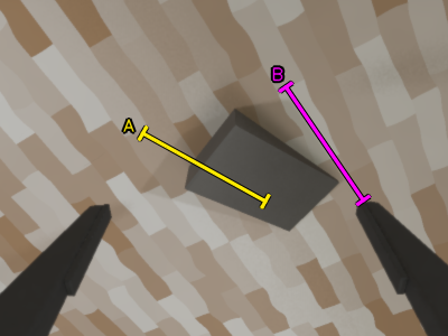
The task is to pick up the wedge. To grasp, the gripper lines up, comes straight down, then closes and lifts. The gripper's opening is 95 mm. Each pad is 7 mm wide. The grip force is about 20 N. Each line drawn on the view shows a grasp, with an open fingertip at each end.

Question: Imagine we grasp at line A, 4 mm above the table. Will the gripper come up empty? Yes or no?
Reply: Yes
